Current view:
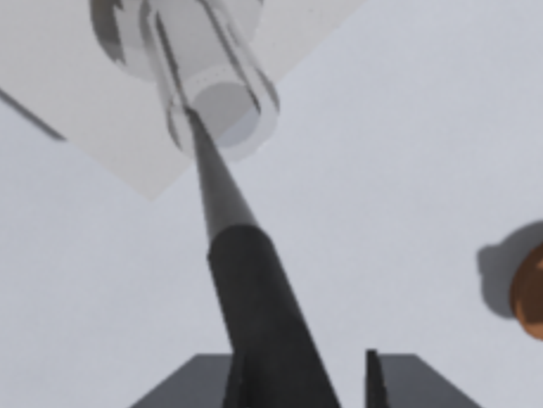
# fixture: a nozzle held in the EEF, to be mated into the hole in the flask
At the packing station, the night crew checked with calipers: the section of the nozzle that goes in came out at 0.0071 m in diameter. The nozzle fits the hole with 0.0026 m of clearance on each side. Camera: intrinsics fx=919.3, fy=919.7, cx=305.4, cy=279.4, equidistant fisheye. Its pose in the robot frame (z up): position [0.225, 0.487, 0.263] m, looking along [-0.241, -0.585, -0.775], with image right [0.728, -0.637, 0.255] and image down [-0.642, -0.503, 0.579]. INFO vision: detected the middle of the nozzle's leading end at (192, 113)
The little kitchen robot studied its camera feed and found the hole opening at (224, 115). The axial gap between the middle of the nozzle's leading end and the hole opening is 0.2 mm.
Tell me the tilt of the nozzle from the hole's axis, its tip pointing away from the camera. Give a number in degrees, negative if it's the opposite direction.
6
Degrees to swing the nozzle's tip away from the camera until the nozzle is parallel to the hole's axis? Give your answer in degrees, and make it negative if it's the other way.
-6
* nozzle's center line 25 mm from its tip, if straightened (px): (219, 189)
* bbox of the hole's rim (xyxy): [187, 81, 260, 148]
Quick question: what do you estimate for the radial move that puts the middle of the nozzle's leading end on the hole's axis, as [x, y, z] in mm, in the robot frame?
[3.1, -4.4, 0.0]
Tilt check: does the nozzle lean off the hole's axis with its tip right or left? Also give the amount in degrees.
0 deg
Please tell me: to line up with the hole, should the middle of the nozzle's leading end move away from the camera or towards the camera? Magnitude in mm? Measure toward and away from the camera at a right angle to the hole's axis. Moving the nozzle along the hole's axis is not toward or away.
away, 2.6 mm
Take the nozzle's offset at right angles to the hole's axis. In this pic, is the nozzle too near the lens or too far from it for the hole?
Too near
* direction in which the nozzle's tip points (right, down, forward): [-0.22, -0.50, 0.84]
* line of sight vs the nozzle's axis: 21 deg
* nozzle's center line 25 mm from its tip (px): (213, 173)
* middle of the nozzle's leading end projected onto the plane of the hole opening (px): (192, 112)
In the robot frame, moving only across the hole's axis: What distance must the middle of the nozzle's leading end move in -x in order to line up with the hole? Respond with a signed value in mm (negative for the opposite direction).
-3.1
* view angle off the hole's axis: 28 deg
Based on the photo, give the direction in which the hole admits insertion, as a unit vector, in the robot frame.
[0.00, 0.00, -1.00]
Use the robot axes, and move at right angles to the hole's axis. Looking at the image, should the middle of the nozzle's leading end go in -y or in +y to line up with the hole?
-y
